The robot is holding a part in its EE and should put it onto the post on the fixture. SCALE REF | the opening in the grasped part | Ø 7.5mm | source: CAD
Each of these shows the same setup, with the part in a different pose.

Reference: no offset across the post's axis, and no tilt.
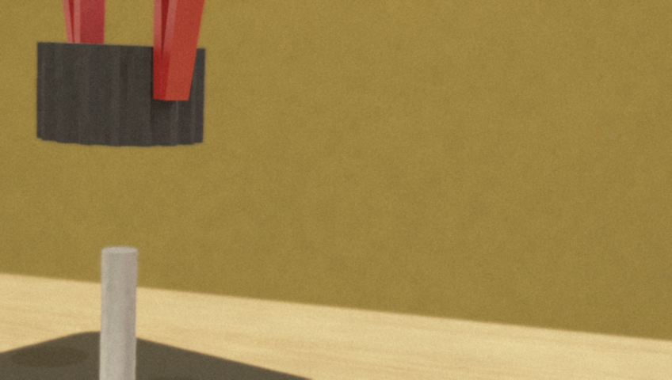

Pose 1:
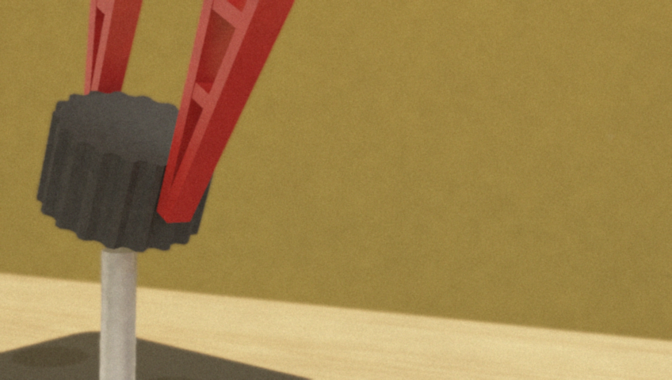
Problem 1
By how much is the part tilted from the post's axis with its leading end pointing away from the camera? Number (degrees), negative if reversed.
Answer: 19
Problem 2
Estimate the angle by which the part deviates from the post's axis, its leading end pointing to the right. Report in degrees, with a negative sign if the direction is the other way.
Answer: -10
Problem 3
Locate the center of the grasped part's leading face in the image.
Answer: (119, 209)

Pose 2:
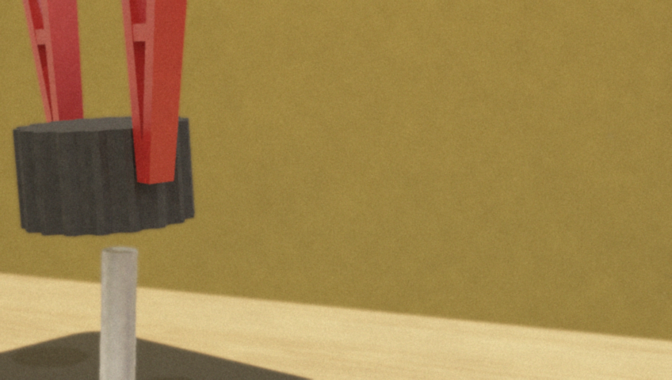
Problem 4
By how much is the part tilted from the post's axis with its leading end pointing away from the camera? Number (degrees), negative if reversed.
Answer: 0
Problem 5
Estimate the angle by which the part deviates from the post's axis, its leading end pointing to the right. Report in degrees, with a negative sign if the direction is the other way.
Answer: 5
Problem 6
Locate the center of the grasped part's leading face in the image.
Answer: (109, 220)

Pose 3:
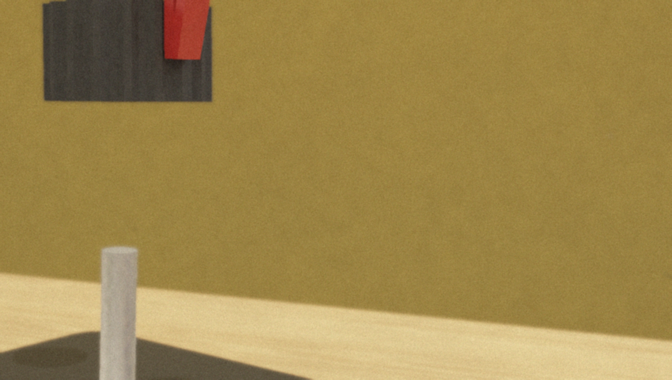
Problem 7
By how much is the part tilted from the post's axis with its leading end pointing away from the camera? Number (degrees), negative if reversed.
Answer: -4
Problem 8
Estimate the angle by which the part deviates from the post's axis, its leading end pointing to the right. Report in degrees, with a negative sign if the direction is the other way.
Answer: 1
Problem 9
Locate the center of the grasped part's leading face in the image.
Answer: (129, 101)

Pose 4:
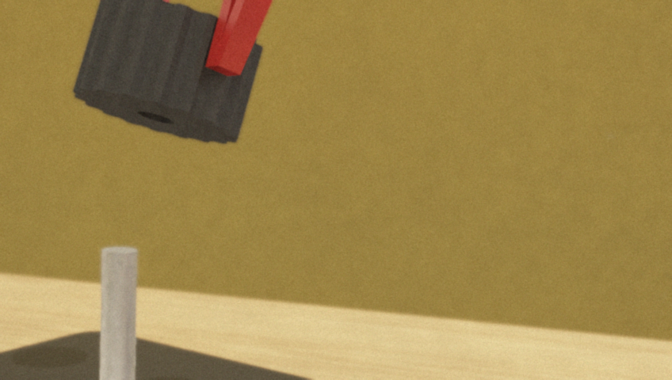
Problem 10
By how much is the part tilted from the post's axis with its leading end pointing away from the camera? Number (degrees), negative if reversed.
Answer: -14
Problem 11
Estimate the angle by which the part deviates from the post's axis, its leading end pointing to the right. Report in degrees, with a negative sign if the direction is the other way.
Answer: -15
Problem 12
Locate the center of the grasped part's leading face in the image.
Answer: (156, 117)

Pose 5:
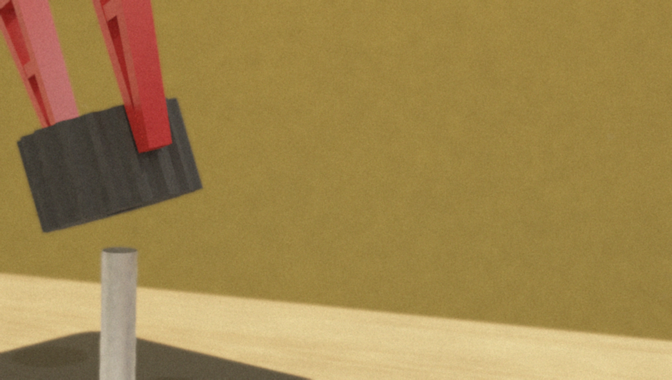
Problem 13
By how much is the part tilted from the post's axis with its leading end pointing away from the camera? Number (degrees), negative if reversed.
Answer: -11
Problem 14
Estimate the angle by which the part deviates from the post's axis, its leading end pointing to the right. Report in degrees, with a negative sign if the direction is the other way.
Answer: 17
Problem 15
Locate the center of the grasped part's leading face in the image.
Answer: (124, 210)

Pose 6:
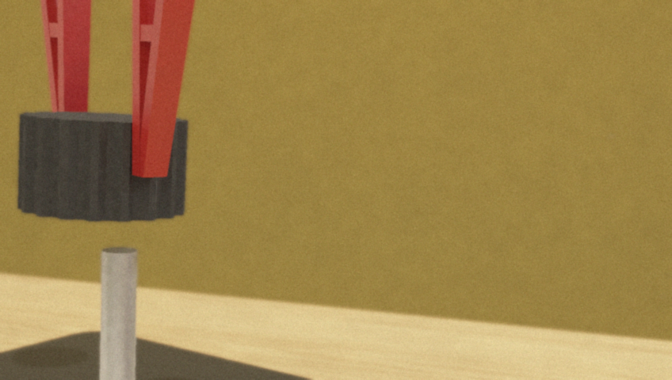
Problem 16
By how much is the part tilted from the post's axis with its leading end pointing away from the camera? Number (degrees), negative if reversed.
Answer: -1
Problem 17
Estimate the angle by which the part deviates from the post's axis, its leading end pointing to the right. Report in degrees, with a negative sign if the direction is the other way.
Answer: -1
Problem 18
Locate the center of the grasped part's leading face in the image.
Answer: (102, 210)

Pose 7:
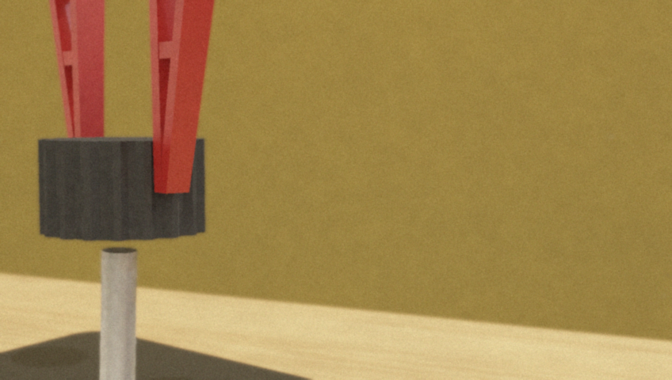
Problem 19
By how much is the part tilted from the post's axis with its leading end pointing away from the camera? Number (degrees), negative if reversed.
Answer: -3
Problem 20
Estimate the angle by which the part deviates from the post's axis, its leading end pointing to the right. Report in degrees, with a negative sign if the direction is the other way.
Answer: 2
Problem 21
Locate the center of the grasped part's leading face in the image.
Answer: (124, 231)
